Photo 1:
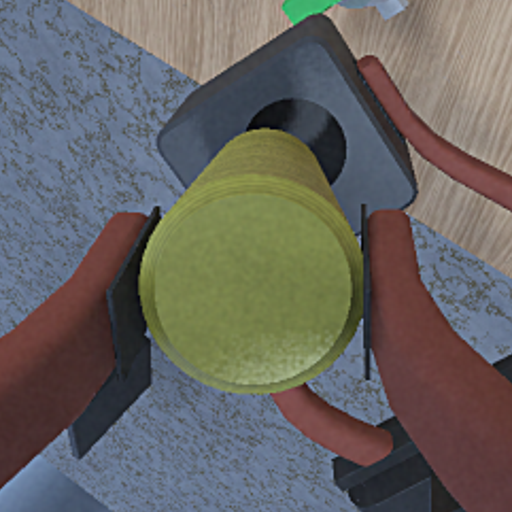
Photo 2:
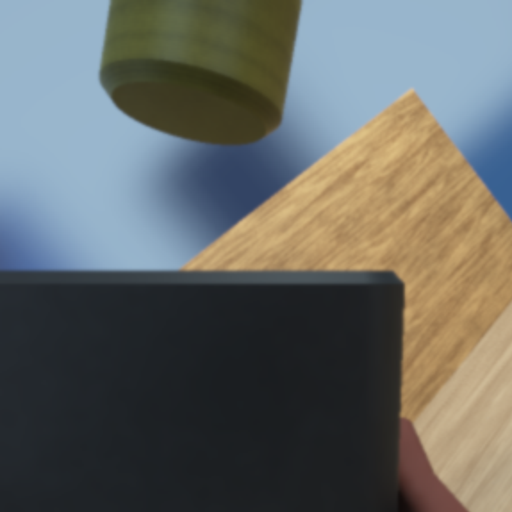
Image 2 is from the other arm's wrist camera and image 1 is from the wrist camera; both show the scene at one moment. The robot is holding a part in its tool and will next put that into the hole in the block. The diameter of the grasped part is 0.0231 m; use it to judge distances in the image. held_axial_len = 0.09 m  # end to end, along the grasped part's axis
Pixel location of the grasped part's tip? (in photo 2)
(189, 116)
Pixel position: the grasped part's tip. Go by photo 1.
(266, 185)
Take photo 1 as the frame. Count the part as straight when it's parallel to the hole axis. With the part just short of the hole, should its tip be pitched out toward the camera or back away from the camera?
Out toward the camera
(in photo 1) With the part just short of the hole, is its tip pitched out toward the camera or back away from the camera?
Back away from the camera
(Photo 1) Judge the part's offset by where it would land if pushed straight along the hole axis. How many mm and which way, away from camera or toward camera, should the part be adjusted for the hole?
3.1 mm toward the camera.
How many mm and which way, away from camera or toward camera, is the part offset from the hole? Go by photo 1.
3.1 mm away from the camera.
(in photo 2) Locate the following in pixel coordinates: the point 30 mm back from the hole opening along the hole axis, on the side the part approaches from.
(227, 20)
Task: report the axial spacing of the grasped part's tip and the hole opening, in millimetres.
19.2
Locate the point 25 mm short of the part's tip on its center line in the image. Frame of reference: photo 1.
(264, 201)
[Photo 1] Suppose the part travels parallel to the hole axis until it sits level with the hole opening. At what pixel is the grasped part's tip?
(274, 158)
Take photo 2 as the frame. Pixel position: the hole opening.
(231, 273)
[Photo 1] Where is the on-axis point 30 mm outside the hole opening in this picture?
(285, 193)
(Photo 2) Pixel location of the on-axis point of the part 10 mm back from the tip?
(202, 35)
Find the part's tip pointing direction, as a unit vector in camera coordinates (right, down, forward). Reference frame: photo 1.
[-0.08, -0.18, 0.98]
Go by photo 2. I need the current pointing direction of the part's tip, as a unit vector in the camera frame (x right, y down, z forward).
[-0.17, 0.98, 0.07]
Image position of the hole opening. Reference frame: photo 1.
(294, 149)
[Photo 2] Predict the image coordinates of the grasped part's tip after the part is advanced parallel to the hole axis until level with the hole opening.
(193, 273)
